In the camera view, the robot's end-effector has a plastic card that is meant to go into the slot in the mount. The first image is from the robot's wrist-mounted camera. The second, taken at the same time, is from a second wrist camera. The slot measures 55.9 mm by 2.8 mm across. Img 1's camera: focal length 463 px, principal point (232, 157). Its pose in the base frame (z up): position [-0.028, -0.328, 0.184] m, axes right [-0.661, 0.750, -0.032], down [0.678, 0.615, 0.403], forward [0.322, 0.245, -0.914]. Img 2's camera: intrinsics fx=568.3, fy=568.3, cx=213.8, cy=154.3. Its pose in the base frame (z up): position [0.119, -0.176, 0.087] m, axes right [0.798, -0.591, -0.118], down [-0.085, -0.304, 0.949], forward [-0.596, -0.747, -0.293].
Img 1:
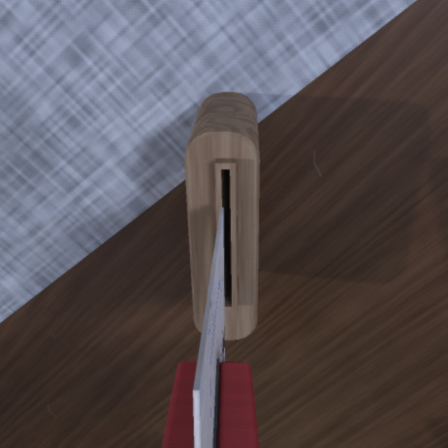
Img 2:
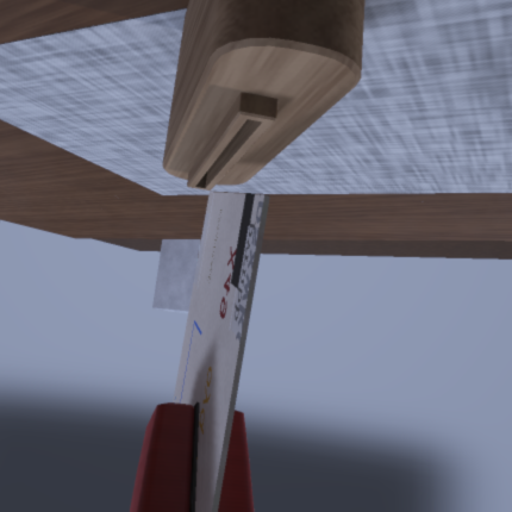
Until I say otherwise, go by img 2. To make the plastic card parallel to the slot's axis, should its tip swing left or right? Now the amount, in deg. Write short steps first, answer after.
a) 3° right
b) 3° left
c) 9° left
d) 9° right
Tip at (233, 192)
30 mm back along its center line: (207, 342)
If it were straight, that would be at (215, 348)
The difference has a component of 8.7 px left
At about 5.22 px/mm, that's 8.7 / 5.22 = 1.7 mm
Its rear end leans asin(1.7 / 30) = 3° that way, so its tip points right
Answer: b
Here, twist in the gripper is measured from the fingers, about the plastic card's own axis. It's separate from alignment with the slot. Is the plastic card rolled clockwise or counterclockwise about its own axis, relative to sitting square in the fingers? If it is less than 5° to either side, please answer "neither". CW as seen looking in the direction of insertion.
neither
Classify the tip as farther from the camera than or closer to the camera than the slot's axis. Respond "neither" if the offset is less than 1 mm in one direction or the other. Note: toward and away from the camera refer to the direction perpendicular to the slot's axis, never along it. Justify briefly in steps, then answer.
Img 2: tip at (233, 192), slot at (221, 161)
Img 1: tip at (222, 284), slot at (226, 242)
Let g be the gap along the axis, d the offset away from img 2's camera, and s the offset to the right in img 2
s ≈ 3.1 mm
In img 2 it looks 6.0 mm out along the axis: 0.96 g + 0.28 d = 6.0
In img 1 it looks 13.8 mm out along the axis: 0.56 g - 0.8 d + 0.22 s = 13.8
Solving: g = 9.2 mm, d = -10.0 mm
Answer: closer
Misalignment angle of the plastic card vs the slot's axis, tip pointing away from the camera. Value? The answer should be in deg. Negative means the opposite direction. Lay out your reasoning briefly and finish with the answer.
If it were straight, the plastic card would be seen about 77° from end-on
It's seen about 89° from end-on
Its rear end leans 89 - 77 = 12° farther from the camera, so its tip points closer to the camera
Answer: -12
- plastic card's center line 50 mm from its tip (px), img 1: (213, 386)
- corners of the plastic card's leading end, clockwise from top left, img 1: (220, 211), (223, 211), (224, 353), (222, 353)
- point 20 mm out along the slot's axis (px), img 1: (224, 280)
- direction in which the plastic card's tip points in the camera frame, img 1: [0.02, -0.20, 0.98]
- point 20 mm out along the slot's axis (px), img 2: (211, 250)
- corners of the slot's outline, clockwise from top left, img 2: (247, 119), (262, 122), (205, 188), (195, 186)
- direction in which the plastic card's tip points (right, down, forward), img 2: [0.17, -0.98, 0.08]
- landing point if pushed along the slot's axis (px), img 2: (237, 149)
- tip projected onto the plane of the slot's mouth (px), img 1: (224, 267)
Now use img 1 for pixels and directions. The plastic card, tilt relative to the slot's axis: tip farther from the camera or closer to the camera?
farther
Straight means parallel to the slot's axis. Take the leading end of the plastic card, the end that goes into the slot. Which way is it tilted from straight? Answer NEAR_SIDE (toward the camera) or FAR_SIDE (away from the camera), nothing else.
FAR_SIDE
